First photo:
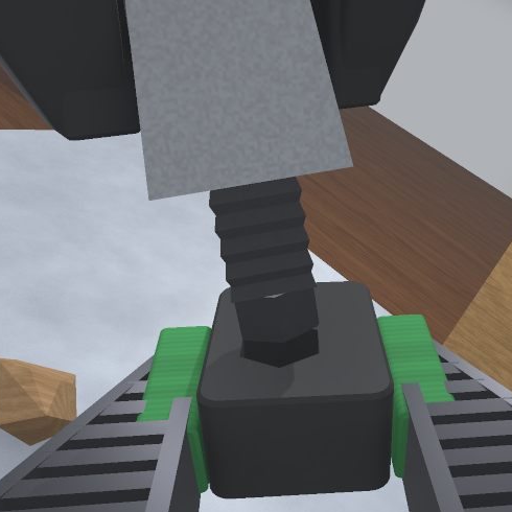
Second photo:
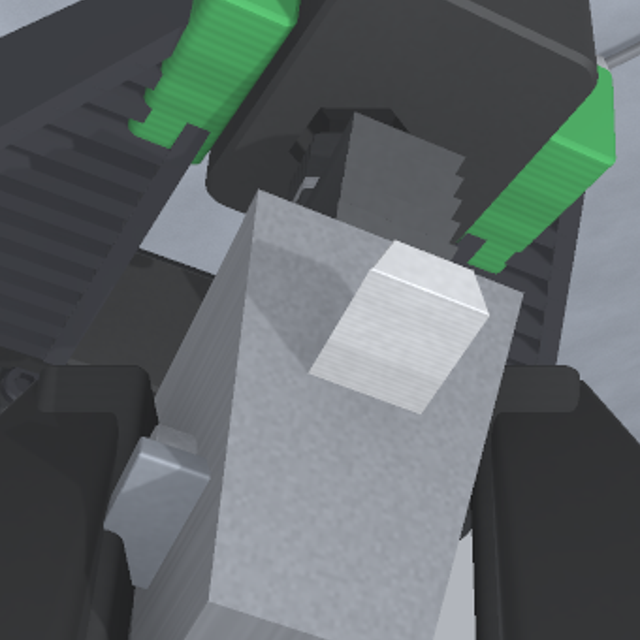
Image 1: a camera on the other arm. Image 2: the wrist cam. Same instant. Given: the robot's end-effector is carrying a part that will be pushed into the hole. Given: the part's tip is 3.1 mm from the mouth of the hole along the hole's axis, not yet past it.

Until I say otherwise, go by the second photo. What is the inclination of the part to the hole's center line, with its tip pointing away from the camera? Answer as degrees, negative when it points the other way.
+6
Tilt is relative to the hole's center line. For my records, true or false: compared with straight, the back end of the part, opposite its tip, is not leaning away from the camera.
True
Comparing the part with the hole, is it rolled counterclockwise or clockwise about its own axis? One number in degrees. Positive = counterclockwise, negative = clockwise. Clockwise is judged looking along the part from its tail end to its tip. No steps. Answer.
+6
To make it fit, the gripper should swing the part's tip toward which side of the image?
Left
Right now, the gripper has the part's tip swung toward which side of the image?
Right
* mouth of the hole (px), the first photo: x=280, y=342
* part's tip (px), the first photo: x=279, y=324
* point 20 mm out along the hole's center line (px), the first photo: x=271, y=208
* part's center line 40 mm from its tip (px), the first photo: x=219, y=8
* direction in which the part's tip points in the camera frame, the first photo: [0.13, 0.90, 0.41]
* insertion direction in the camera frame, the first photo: [0.01, 0.88, 0.47]
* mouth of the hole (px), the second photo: x=356, y=152
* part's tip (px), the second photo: x=356, y=176
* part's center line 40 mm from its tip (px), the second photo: x=297, y=527
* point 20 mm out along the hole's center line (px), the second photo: x=348, y=318
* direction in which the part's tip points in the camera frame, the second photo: [0.08, -0.65, 0.76]
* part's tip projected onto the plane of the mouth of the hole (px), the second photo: x=357, y=152
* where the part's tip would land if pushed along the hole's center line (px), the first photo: x=280, y=343
